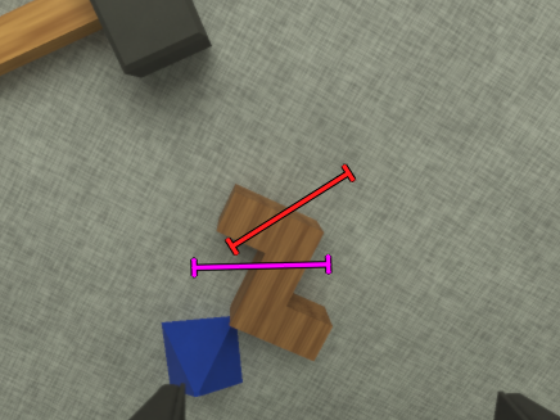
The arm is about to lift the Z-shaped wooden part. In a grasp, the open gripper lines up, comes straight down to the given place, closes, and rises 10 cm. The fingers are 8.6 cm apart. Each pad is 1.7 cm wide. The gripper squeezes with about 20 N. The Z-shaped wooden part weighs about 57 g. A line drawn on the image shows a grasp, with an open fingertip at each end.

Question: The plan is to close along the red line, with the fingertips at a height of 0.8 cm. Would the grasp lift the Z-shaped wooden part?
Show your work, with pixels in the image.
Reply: Open fingertips: [232, 246] and [348, 173]
Way in: clear.
The fingers overlap it by 1.8 cm from their tips.
Width at the pads: 3.2 cm
Once gripped, the pads press on it about 15° from head-on.
Weight: about 57 g
Center of mass: [274, 271], 3.0 cm horizontally from the middle of where it's gripped
The pads can hold that.
Answer: Yes.
